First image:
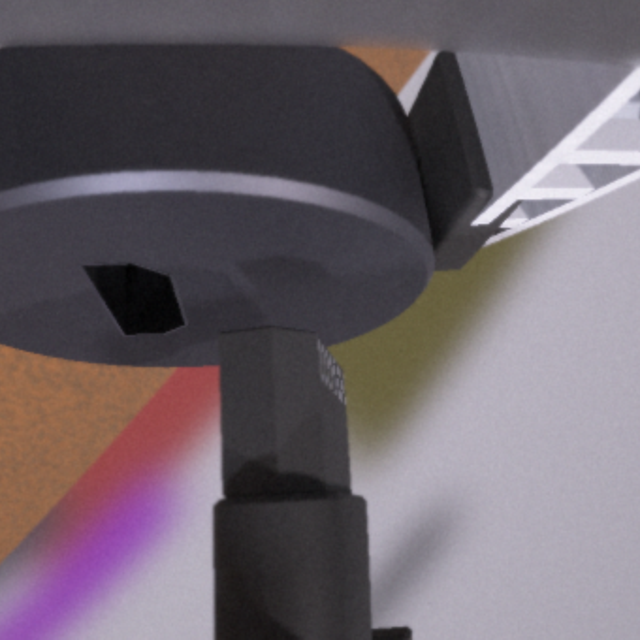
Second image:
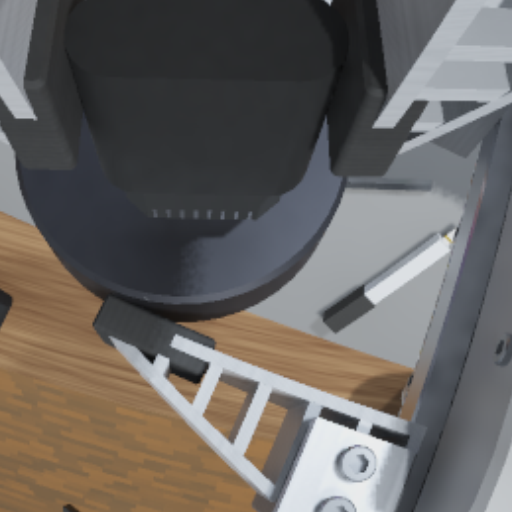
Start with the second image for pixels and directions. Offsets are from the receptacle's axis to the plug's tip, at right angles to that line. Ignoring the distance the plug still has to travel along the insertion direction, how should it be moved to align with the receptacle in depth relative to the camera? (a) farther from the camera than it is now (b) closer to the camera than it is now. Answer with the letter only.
a
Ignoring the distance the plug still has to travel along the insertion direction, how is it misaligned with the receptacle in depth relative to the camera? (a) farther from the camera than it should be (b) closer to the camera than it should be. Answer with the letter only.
b
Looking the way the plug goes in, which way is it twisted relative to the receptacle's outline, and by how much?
Counterclockwise, 16°
